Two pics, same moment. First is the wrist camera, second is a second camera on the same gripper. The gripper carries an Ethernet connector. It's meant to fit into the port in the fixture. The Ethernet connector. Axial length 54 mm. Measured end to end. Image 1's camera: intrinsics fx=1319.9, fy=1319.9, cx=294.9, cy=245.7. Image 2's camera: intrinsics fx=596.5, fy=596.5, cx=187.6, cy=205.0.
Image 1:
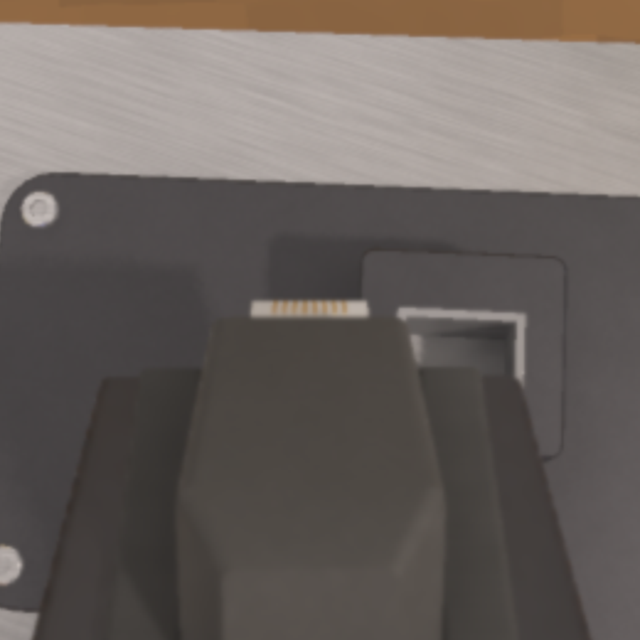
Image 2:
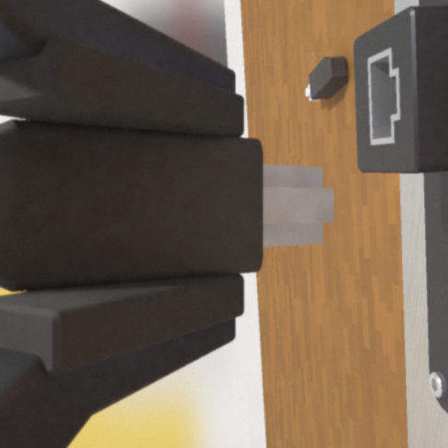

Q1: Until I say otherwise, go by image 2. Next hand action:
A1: Swing the Ethernet connector's rear end 5.0° toward the bottom of the picture and 28.7° to the far side, pivoting on its tip. Turn it 2.8° clockwise, as seen from its rear end. Shift the Ethernet connector 16 mm toward the top of the picture. Then guide it straight in.
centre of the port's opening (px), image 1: [460, 351]
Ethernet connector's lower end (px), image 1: [309, 330]
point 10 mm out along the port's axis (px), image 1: [464, 338]
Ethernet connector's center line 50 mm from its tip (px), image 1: [310, 595]
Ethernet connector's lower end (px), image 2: [308, 205]
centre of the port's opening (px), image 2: [380, 98]
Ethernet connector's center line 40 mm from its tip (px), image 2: [65, 205]
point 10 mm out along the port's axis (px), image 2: [318, 101]
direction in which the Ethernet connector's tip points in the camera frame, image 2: [0.83, 0.00, 0.55]
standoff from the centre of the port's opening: 12 mm
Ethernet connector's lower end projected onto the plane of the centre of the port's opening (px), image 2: [385, 200]
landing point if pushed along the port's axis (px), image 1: [316, 346]
